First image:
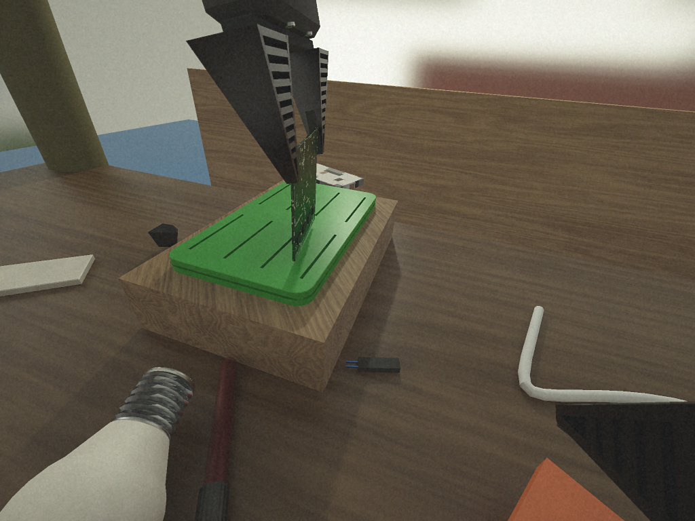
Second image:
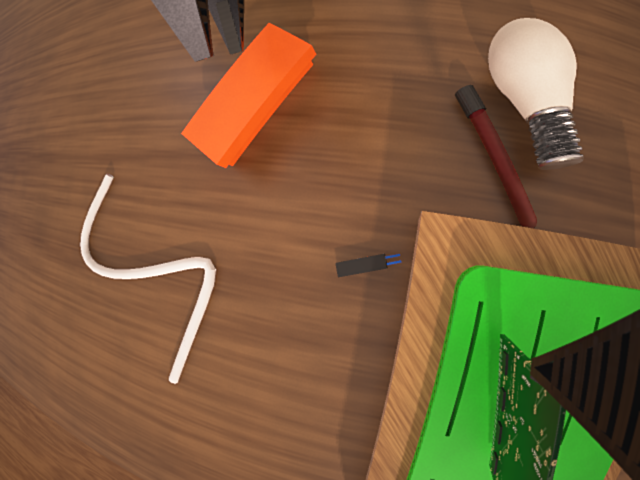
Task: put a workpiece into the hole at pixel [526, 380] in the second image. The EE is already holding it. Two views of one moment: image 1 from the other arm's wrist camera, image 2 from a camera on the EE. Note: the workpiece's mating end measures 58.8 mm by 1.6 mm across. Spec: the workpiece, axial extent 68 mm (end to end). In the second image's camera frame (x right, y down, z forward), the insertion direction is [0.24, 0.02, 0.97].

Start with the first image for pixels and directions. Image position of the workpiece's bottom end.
(304, 237)

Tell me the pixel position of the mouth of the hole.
(284, 245)

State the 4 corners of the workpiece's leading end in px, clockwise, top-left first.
(312, 219), (314, 219), (295, 260), (292, 260)

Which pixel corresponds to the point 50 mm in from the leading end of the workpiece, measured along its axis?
(305, 168)

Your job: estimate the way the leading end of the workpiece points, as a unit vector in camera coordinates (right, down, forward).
[-0.09, 0.80, 0.59]

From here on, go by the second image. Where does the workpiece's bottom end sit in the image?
(498, 404)

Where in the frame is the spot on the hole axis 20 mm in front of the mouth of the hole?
(542, 399)

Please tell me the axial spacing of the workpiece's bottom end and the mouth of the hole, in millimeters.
3.6 mm

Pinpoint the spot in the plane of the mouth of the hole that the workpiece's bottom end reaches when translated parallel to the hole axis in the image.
(496, 400)

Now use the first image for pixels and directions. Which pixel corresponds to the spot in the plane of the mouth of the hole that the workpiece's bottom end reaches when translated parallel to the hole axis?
(305, 242)

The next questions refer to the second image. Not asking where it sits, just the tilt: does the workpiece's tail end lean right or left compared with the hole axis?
left

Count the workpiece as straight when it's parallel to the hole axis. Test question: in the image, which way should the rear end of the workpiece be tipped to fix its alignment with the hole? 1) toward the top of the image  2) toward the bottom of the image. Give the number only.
2

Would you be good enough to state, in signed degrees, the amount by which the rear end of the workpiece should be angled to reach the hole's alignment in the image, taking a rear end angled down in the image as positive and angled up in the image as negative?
+2°

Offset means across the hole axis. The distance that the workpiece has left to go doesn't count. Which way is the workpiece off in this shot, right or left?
It's off to the left.

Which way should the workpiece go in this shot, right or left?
It should go right.

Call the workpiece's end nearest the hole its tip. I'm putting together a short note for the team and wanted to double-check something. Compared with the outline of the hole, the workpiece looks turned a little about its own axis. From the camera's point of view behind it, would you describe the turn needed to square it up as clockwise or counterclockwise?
Clockwise

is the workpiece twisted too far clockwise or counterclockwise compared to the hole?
counterclockwise

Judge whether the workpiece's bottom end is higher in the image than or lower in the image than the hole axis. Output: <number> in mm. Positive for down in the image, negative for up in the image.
8.3

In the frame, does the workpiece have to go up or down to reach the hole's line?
It has to go up in the frame.

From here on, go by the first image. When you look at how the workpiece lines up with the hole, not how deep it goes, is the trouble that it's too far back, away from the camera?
Yes

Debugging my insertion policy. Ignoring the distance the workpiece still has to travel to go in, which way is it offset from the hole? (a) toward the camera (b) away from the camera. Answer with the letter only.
b
